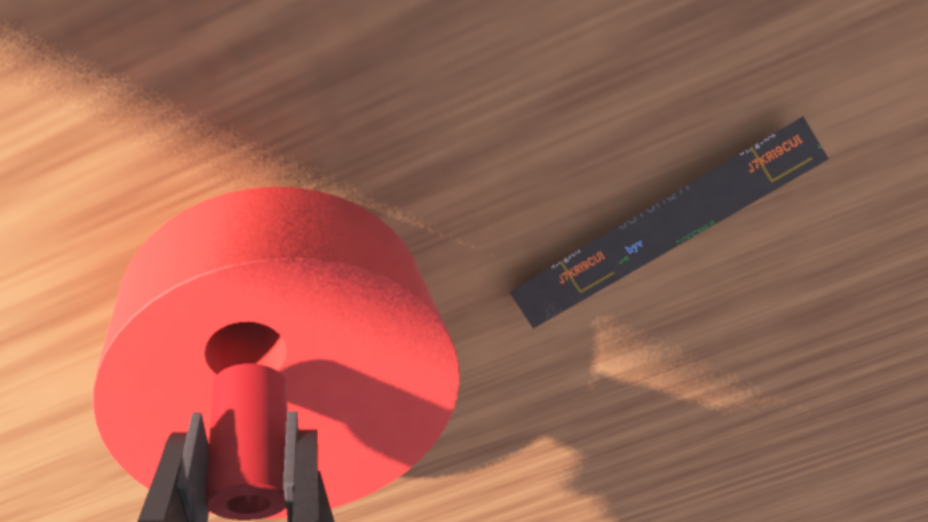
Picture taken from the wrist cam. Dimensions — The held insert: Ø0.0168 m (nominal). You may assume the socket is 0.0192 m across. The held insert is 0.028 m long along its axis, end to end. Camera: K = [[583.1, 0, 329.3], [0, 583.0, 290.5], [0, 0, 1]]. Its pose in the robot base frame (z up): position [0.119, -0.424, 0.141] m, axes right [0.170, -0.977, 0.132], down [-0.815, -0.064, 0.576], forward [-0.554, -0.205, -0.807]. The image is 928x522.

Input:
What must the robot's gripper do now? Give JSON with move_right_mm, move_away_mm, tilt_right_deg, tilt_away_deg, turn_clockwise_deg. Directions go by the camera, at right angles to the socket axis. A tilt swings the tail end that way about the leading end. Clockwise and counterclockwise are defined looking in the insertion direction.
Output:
{"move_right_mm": -0.7, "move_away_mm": -3.1, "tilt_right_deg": 2, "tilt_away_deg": -12, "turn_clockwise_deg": 0}
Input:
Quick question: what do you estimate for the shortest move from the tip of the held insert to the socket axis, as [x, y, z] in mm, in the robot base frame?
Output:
[3.0, 1.1, 0.0]
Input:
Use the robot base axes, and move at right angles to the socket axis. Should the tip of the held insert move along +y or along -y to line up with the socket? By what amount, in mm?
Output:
+y, 1.1 mm
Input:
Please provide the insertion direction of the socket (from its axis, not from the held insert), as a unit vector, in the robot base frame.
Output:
[0.00, 0.00, -1.00]
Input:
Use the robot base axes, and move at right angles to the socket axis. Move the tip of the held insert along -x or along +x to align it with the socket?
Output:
+x
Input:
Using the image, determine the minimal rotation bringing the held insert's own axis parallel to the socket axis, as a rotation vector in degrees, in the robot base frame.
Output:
[1, 12, 0]
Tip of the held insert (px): (250, 385)
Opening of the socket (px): (245, 353)
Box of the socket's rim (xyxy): [204, 321, 286, 382]
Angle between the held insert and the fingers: 9°
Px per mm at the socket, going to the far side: 3.2
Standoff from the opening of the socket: 7.5 mm
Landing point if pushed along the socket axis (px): (249, 363)
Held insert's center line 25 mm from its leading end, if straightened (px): (252, 476)
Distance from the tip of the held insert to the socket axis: 3.2 mm
